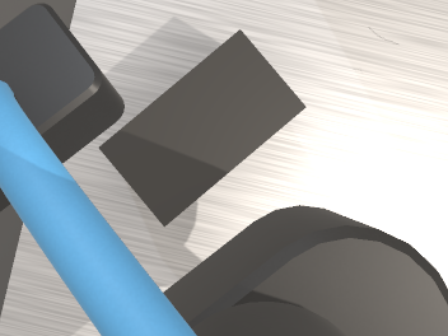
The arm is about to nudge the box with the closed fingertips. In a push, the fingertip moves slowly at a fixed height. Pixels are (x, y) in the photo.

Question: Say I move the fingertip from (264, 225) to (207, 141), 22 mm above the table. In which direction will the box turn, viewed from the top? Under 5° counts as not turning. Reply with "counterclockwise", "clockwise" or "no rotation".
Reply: no rotation
